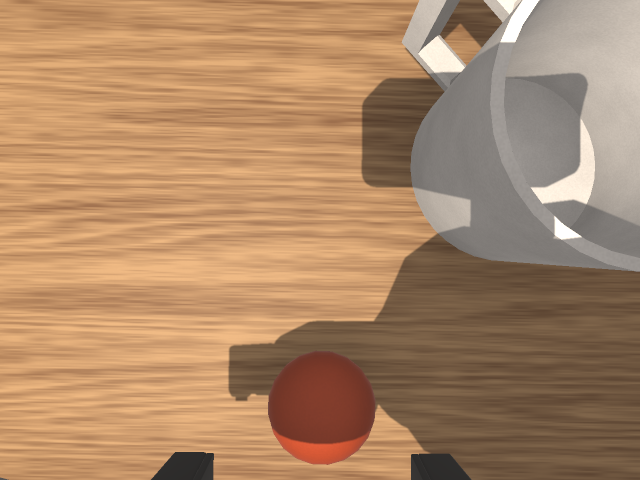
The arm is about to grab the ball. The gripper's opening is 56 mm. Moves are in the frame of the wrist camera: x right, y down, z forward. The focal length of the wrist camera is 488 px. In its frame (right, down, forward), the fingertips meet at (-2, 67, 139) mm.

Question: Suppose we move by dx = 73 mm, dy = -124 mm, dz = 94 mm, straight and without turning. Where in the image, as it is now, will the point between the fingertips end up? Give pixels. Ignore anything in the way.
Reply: (469, 120)

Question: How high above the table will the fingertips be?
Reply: -5 mm

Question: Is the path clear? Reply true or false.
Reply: false

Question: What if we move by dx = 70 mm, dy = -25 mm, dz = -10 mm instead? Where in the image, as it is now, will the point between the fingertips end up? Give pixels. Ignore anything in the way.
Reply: (578, 400)

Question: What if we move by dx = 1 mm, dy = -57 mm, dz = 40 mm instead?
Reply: (316, 269)
